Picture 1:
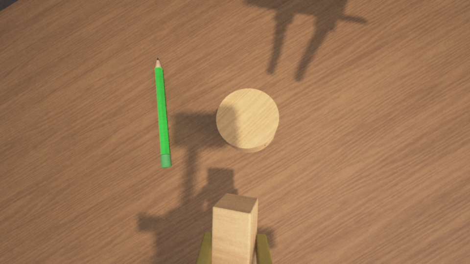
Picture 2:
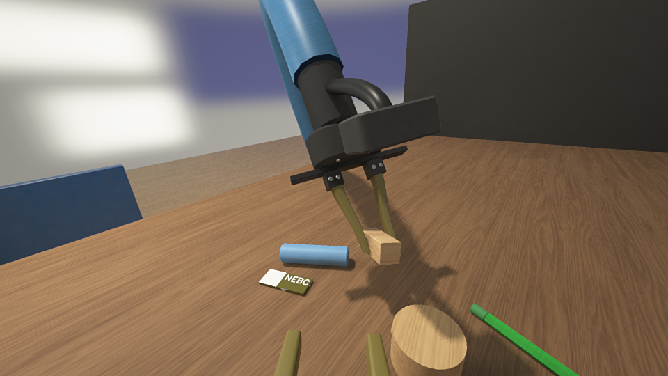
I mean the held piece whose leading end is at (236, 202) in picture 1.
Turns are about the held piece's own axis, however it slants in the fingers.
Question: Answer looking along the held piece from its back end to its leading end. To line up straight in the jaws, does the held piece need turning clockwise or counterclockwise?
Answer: clockwise
